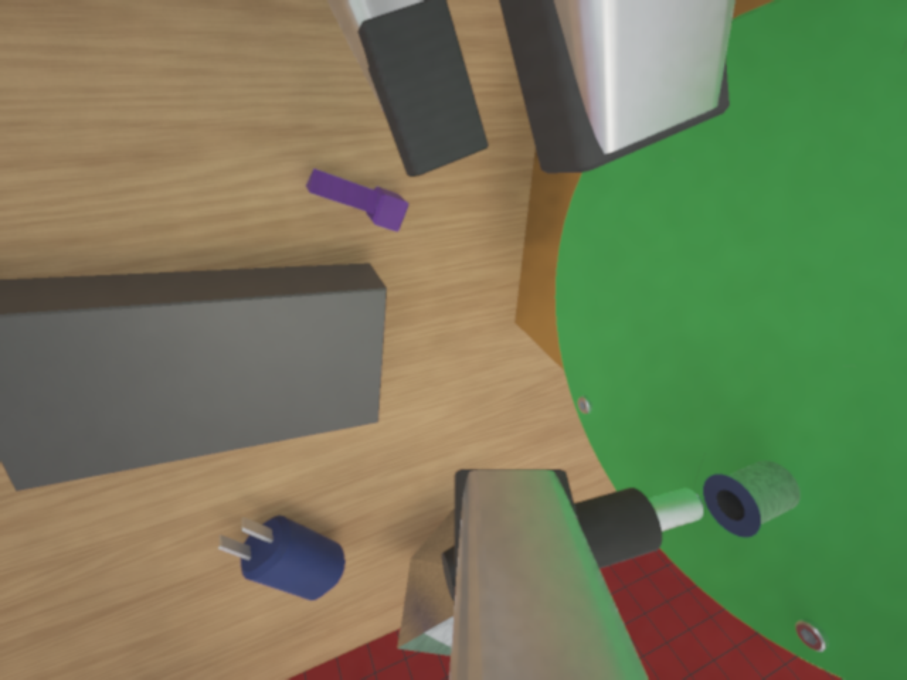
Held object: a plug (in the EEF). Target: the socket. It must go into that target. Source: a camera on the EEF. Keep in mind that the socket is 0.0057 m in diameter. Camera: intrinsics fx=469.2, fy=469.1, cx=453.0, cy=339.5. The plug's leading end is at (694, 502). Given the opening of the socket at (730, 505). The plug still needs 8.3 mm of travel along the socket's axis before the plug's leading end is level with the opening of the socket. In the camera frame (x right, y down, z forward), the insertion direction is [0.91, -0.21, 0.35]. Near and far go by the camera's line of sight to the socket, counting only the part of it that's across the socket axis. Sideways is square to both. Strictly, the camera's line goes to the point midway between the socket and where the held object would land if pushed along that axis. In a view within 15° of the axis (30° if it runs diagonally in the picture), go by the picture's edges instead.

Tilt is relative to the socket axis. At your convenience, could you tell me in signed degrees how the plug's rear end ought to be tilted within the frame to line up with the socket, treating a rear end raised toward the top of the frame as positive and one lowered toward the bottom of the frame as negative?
-6°

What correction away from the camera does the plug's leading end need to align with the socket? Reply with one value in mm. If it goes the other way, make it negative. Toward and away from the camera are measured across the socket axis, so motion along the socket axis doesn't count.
2.0

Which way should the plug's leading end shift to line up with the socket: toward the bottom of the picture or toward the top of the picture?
down

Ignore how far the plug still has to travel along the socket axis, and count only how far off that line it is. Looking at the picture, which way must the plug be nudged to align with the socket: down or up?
Down

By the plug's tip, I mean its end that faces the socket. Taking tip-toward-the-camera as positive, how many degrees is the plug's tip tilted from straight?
4 degrees

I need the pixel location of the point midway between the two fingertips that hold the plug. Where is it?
(505, 522)

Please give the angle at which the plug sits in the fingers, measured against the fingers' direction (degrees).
73

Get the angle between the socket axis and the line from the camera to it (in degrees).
48

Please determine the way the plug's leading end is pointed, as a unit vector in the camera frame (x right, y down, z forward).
[0.96, -0.17, 0.24]

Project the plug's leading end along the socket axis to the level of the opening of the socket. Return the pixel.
(727, 487)

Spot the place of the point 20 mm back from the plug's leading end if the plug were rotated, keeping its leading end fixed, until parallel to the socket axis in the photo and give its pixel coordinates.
(604, 542)

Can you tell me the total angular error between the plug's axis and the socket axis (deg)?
7
